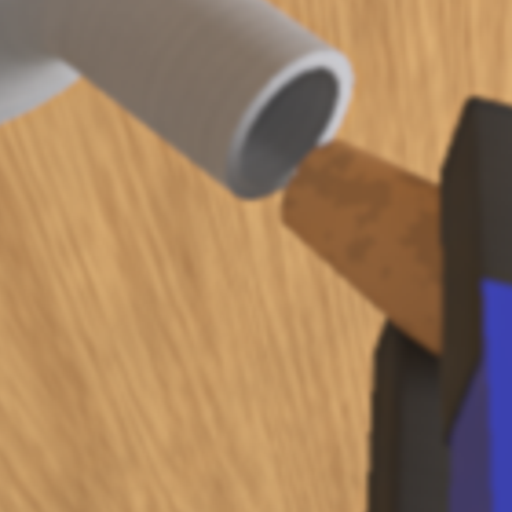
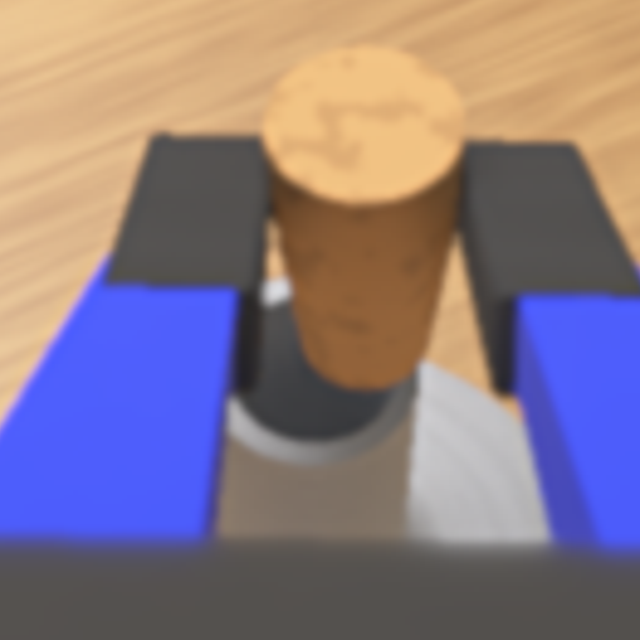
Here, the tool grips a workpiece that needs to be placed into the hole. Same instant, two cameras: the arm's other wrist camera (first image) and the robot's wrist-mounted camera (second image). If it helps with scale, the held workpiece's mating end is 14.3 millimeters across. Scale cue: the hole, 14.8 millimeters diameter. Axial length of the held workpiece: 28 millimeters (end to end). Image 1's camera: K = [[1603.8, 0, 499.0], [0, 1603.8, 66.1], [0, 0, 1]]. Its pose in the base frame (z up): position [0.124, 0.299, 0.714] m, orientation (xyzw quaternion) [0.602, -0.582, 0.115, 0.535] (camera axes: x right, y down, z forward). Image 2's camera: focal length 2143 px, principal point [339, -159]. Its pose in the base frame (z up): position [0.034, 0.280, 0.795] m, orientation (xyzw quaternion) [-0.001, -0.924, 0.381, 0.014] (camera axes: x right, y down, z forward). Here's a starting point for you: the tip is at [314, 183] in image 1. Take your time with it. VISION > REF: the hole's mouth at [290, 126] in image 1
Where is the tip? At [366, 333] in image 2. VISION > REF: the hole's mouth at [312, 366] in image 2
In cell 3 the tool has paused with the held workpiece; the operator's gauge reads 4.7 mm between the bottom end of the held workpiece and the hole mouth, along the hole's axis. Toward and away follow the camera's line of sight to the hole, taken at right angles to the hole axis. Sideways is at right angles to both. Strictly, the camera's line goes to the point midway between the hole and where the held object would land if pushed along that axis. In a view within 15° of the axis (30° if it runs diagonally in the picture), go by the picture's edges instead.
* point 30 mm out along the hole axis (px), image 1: [508, 288]
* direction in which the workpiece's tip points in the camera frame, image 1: [-0.79, -0.47, 0.39]
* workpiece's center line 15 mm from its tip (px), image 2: [365, 226]
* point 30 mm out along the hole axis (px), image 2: [319, 159]
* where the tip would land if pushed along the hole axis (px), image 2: [364, 362]
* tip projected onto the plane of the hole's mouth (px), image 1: [283, 159]

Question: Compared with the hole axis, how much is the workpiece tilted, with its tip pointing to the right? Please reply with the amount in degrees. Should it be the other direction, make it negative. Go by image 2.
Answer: 2.4

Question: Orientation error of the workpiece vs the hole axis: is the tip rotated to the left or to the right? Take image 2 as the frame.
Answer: right

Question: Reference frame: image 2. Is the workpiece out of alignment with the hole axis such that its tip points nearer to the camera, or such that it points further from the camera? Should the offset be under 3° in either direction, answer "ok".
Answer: ok

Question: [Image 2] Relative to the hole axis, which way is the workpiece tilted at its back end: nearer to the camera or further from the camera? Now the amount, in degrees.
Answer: 2.2° further

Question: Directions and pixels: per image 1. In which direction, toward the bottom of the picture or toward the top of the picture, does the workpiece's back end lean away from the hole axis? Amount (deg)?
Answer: 3.3° up
